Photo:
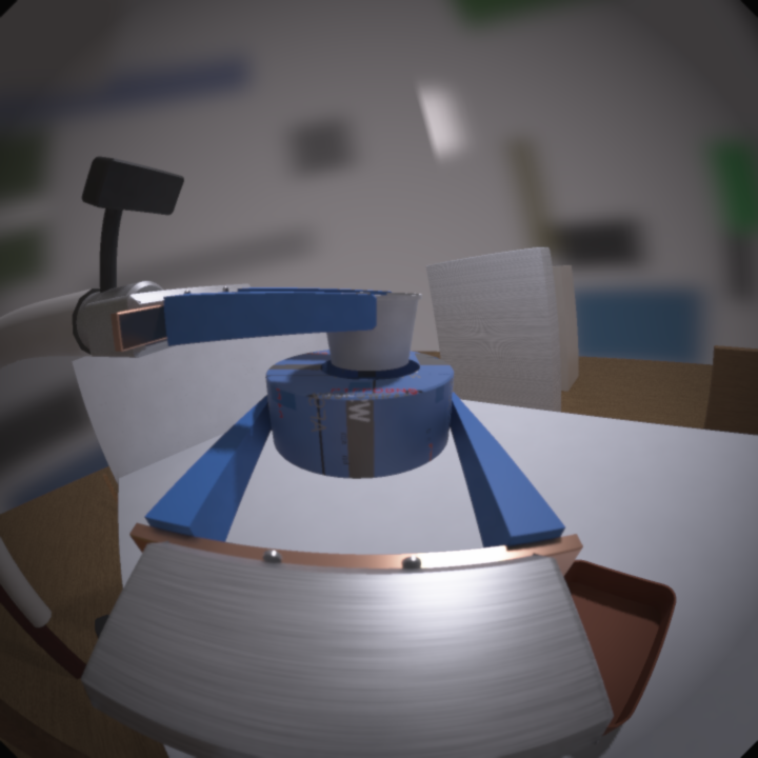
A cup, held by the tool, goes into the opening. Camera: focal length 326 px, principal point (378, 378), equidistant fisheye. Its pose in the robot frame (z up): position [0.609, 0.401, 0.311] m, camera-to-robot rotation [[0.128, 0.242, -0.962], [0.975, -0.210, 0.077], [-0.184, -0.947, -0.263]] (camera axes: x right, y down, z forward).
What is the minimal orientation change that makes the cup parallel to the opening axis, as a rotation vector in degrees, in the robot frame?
[0, 0, 0]
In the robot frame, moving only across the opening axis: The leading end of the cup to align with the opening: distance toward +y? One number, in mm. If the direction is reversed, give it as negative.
0
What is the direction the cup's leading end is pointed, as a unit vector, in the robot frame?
[-0.05, -0.18, -0.98]
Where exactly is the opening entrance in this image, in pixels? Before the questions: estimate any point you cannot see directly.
(370, 365)
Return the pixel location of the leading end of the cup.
(370, 360)
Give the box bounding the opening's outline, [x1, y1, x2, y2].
[320, 354, 420, 379]
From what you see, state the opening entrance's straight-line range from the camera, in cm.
15.3 cm
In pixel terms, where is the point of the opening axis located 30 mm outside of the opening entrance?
(369, 301)
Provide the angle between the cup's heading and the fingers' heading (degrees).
90
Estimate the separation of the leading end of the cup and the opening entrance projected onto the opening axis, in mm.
2
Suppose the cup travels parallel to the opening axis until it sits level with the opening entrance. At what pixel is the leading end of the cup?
(370, 365)
